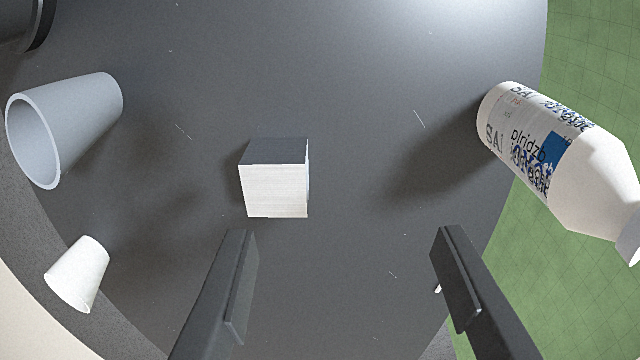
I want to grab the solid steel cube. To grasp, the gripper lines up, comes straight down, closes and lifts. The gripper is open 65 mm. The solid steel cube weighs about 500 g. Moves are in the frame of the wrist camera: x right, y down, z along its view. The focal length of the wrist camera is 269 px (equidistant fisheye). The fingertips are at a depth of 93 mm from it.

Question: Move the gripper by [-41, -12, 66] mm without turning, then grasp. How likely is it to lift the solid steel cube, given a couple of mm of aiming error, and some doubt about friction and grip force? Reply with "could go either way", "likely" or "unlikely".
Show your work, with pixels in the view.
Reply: Open fingertips: [217, 197] and [322, 198]
Their height above the table: 47 mm
Way in: clear.
Between the pads: nothing. They close 7 mm short of it.
Answer: unlikely

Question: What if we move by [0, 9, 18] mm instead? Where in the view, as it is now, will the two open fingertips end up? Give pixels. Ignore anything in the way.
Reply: [267, 256] and [416, 253]

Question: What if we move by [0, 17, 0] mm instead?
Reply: [259, 288] and [429, 282]
